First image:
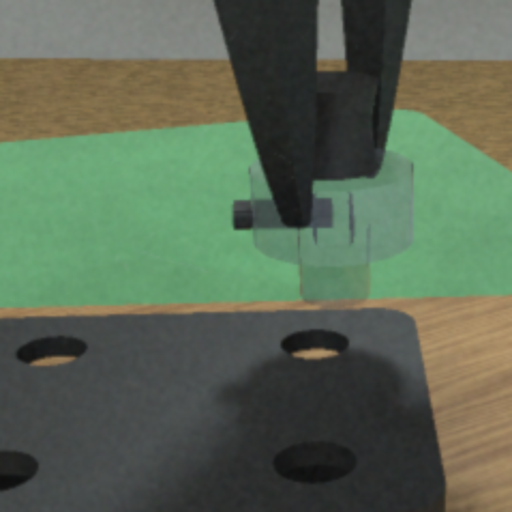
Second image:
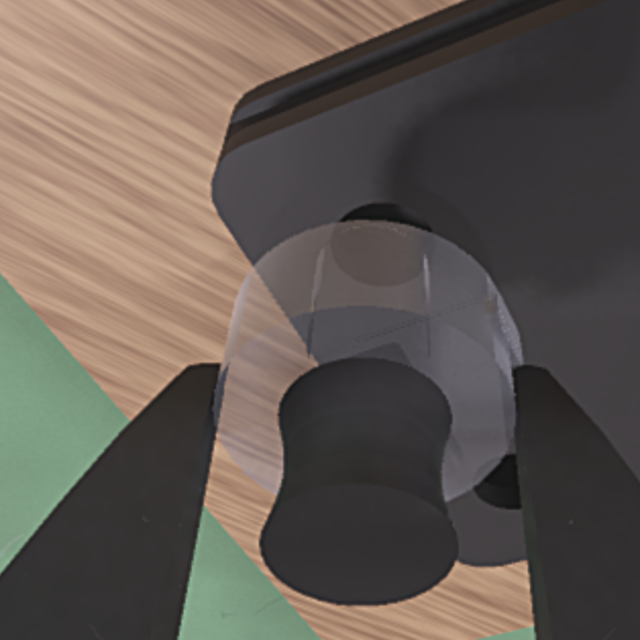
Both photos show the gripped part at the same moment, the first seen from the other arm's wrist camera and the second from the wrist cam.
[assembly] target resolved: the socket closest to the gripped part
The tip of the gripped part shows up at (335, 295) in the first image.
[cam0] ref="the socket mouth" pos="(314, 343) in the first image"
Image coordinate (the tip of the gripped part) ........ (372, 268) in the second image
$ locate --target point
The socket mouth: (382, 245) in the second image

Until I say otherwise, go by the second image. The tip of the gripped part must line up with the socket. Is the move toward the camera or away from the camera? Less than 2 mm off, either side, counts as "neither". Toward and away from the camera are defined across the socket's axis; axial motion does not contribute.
Away

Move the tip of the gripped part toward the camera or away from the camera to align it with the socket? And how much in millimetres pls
Away, 5 mm
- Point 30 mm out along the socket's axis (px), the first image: (309, 211)
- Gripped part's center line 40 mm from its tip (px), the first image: (329, 105)
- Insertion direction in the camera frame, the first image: [0.01, 0.86, 0.51]
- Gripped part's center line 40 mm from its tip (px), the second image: (360, 510)
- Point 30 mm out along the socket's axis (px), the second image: (377, 391)
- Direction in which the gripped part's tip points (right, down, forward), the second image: [0.01, -0.60, 0.80]
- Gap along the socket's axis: 12 mm
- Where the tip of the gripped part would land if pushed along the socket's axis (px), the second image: (374, 219)
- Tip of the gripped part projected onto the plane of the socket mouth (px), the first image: (336, 344)
